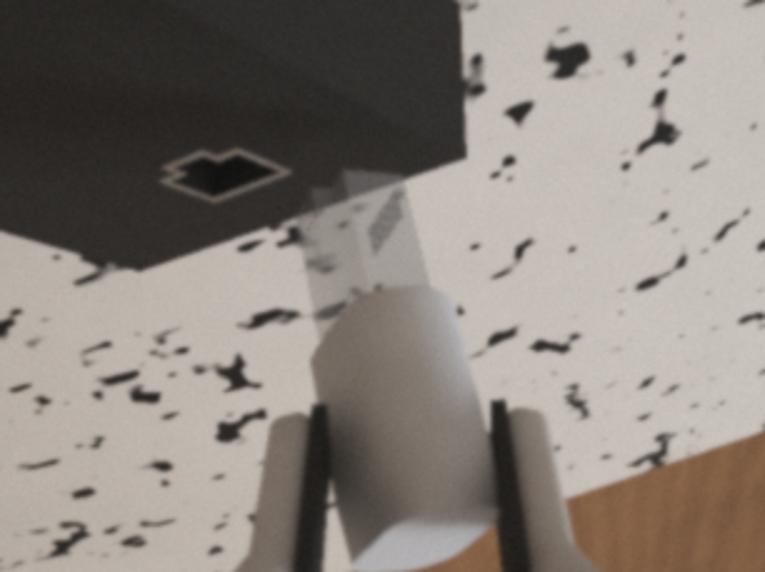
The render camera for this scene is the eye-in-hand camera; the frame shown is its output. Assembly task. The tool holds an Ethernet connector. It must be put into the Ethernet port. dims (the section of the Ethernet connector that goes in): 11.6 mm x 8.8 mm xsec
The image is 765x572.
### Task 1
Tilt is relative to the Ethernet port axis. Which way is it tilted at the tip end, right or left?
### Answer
left

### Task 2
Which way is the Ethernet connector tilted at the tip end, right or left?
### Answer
Left

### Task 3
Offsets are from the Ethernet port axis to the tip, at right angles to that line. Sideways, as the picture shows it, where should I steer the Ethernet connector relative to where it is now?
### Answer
Further left

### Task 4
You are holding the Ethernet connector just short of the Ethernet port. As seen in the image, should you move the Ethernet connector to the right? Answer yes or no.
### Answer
No

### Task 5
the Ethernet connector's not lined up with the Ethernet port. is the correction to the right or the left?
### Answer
to the left

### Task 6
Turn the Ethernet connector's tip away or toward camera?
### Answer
toward

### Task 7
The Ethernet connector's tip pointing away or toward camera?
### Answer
away

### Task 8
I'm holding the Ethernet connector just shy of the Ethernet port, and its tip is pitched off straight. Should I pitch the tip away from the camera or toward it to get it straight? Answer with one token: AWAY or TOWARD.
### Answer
TOWARD

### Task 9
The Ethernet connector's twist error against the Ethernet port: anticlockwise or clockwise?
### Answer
The twist error is anticlockwise.

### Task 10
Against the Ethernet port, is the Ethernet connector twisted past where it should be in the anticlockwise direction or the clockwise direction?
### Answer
anticlockwise

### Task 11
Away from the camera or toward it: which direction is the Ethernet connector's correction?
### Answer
Away from the camera.
